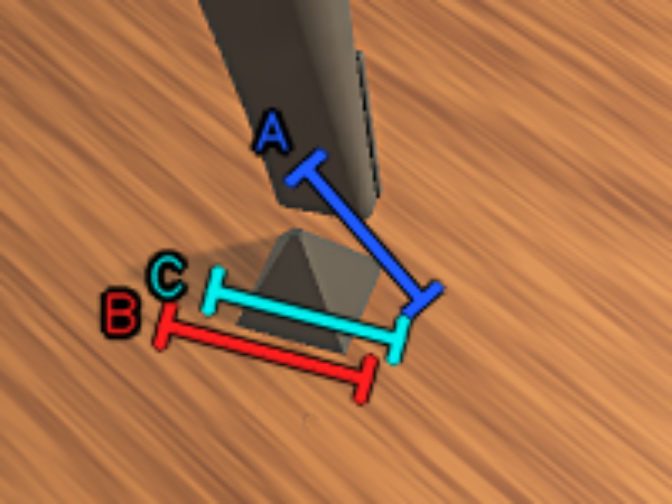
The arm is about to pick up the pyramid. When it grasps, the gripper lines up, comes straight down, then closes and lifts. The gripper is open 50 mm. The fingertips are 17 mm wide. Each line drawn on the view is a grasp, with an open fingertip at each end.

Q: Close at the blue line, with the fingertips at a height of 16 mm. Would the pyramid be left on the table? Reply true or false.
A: true
